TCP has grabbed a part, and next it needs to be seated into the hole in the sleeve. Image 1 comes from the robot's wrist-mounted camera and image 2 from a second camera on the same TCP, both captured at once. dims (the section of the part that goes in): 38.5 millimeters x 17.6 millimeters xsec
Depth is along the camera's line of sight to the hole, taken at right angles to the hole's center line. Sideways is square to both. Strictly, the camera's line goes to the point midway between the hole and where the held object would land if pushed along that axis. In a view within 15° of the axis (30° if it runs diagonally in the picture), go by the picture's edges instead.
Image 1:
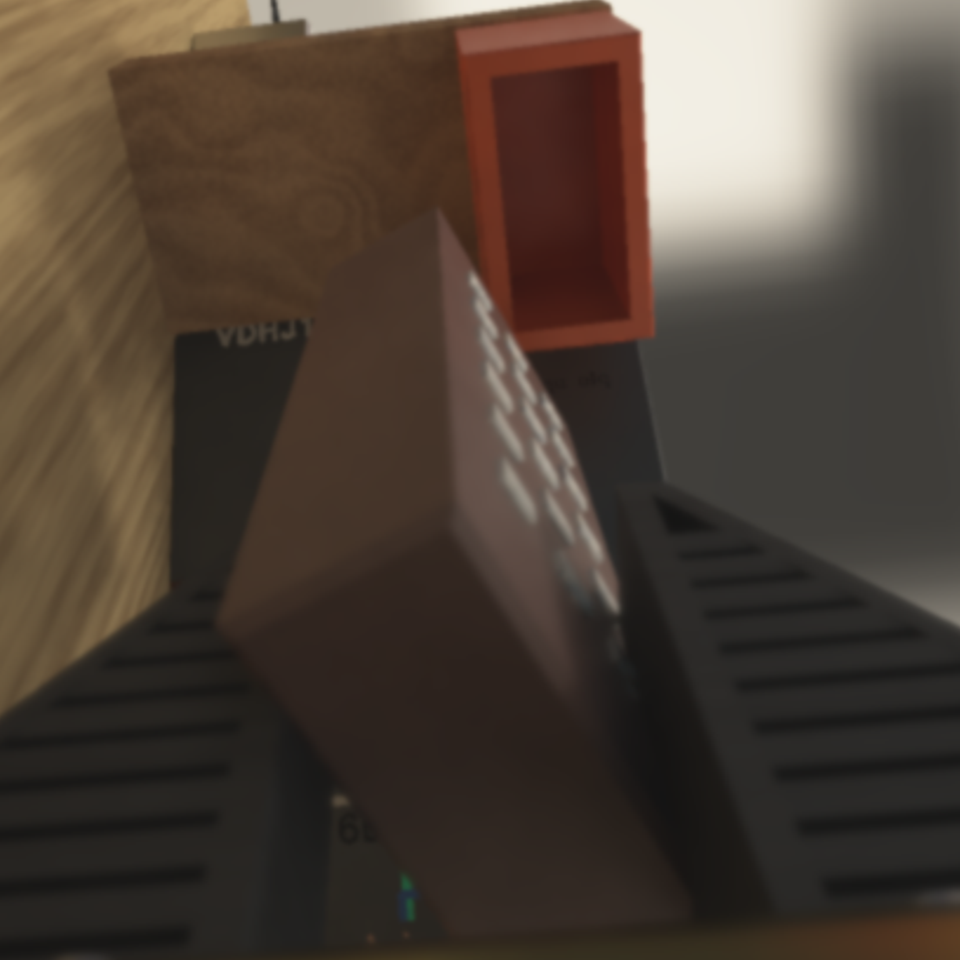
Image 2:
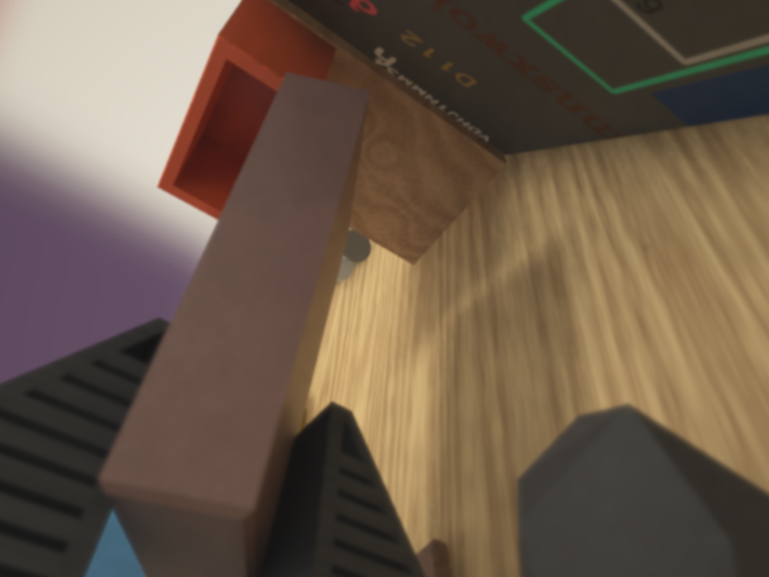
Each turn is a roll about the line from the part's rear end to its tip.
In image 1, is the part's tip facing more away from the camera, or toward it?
Away
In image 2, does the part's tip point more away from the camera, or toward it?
Away
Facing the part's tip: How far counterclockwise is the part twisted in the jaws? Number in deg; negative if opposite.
-25
